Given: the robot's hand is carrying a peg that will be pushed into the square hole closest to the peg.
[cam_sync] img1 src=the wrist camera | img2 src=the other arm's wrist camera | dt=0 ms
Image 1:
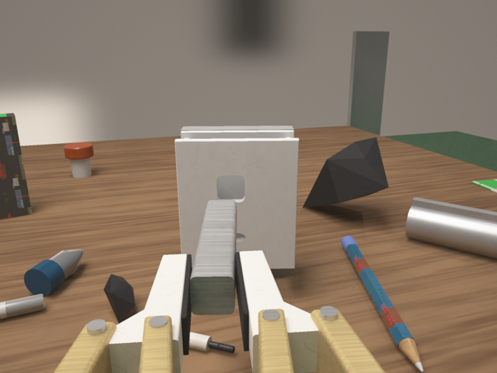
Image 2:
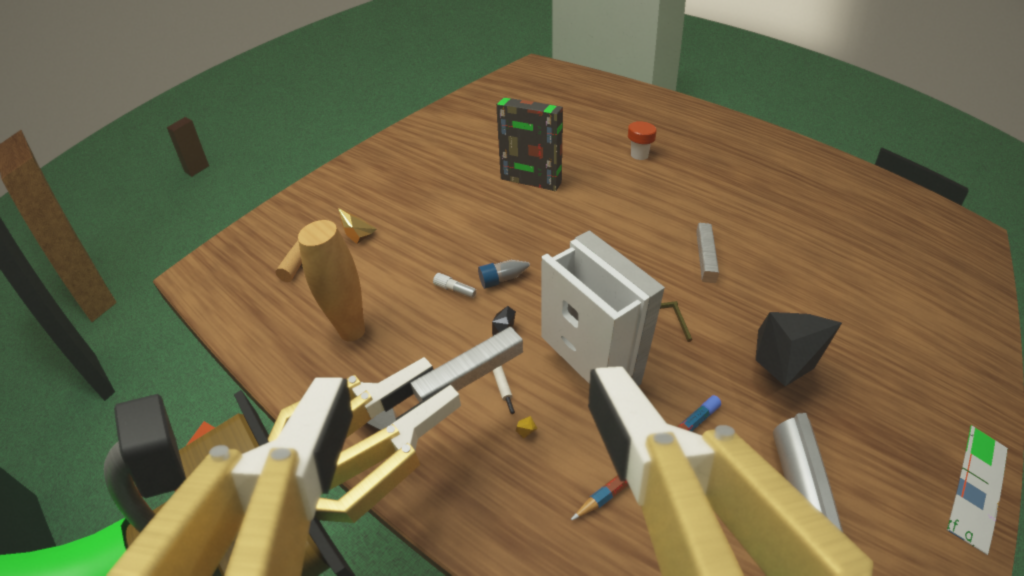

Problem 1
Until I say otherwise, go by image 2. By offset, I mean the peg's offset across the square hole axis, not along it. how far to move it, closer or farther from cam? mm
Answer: closer, 1 mm
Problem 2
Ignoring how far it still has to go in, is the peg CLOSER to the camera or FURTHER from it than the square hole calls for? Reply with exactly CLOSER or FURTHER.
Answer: FURTHER
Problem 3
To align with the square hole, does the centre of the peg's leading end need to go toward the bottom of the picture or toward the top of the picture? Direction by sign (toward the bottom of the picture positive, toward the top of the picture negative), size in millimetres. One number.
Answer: 3
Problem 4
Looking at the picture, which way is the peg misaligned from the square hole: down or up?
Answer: Up
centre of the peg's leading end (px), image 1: [222, 213]
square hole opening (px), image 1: [230, 189]
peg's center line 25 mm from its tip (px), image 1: [219, 235]
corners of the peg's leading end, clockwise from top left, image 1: [206, 200], [236, 199], [237, 227], [207, 227]
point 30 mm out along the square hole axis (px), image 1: [229, 207]
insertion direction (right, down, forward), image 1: [-0.02, -0.31, 0.95]
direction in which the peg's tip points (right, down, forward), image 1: [-0.02, -0.31, 0.95]
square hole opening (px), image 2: [570, 314]
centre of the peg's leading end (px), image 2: [516, 339]
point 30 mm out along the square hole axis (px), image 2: [533, 335]
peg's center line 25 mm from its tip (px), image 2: [482, 359]
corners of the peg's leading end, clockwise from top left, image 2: [509, 325], [522, 339], [523, 353], [510, 340]
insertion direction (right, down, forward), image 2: [0.81, -0.44, 0.40]
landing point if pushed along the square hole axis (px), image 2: [567, 310]
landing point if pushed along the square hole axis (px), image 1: [225, 187]
